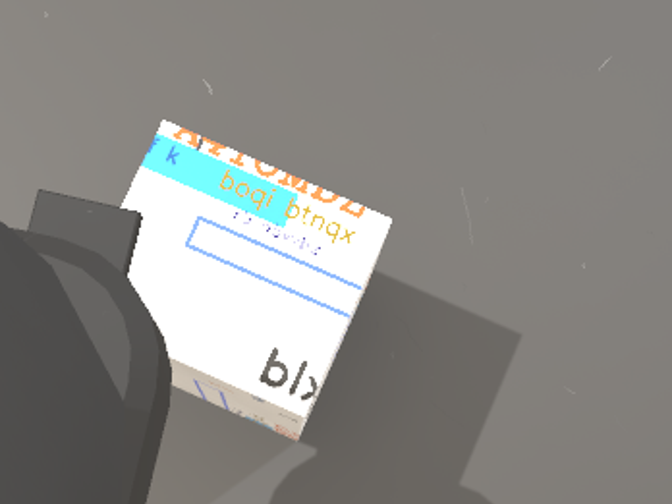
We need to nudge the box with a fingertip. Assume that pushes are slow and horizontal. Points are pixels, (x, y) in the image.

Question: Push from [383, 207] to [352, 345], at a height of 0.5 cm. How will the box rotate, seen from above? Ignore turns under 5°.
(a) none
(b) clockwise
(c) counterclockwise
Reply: b
